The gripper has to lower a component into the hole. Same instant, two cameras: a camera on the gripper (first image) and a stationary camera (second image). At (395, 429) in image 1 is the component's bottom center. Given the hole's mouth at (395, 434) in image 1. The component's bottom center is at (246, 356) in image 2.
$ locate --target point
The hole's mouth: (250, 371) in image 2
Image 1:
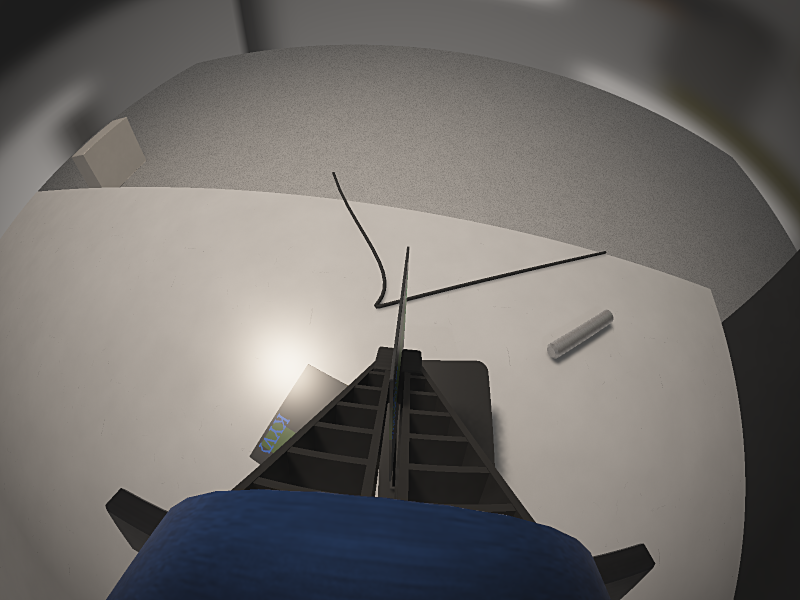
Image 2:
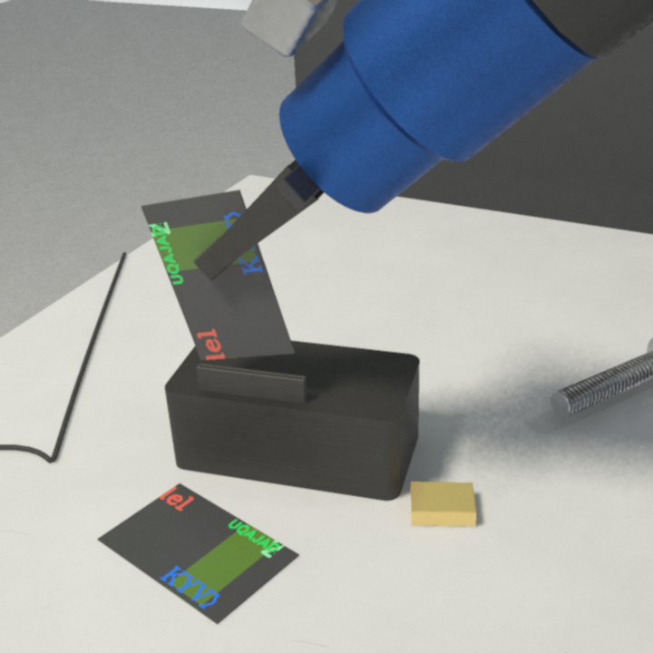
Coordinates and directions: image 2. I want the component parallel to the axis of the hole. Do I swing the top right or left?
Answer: Right
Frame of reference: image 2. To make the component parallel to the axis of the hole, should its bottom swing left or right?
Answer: Left
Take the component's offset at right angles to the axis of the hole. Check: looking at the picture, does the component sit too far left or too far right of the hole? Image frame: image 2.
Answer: Too far left
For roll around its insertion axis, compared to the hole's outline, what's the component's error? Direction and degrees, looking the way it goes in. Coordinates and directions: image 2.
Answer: Clockwise 4°
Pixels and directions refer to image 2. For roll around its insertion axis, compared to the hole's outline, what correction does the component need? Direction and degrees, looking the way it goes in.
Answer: Counterclockwise 4°
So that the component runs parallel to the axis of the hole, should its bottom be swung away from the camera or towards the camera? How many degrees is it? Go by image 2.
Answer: 5 degrees away
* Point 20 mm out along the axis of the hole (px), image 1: (395, 427)
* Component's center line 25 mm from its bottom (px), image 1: (396, 405)
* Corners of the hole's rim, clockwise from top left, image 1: (395, 386), (398, 386), (395, 484), (392, 484)
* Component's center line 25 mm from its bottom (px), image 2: (231, 313)
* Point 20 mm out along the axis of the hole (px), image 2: (247, 337)
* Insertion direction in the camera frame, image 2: [0.04, 0.87, 0.50]
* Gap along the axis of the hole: 8.6 mm
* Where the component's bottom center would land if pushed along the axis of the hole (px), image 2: (248, 371)
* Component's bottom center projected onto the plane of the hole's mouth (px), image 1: (395, 432)
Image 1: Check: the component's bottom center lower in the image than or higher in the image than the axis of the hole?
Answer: Higher
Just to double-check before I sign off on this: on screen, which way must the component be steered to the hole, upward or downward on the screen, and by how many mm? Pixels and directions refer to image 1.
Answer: Downward, 1.2 mm
